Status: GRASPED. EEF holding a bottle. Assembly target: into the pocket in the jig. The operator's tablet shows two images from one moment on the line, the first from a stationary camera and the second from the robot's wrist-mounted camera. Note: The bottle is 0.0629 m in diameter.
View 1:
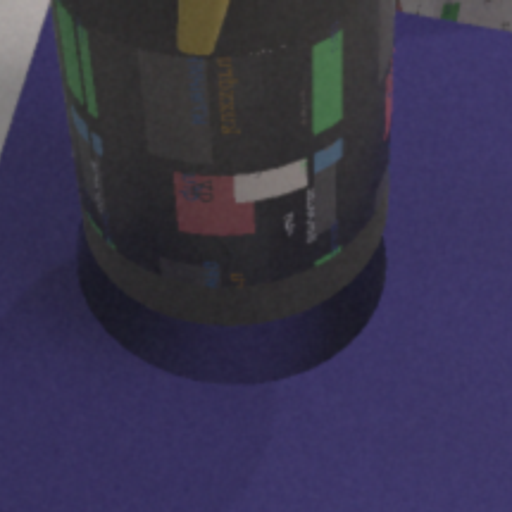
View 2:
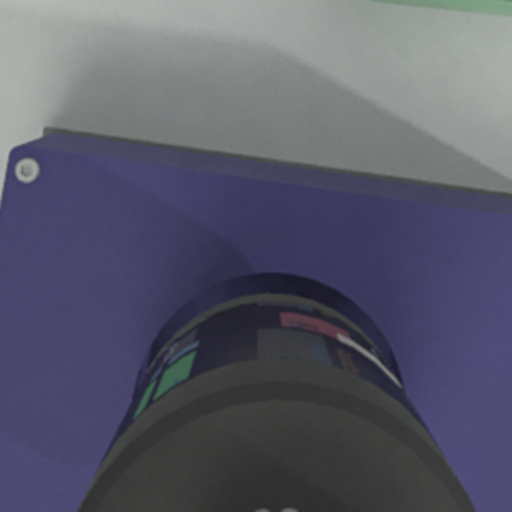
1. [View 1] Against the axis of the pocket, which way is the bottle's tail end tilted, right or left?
left
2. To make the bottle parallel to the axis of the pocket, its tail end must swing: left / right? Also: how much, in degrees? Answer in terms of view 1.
right, 6 deg
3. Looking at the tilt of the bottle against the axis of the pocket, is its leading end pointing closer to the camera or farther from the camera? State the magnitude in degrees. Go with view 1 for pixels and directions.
closer, 1 deg
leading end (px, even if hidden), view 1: (235, 210)
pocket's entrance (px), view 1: (231, 255)
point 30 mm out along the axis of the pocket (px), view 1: (239, 162)
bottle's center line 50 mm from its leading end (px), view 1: (224, 32)
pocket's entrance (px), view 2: (269, 415)
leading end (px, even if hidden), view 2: (268, 440)
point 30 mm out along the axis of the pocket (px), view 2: (267, 467)
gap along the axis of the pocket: 15.0 mm
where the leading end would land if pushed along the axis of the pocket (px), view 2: (269, 415)
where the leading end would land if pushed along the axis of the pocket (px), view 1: (231, 255)
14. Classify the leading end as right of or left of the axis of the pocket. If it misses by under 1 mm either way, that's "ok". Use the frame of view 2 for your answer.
ok
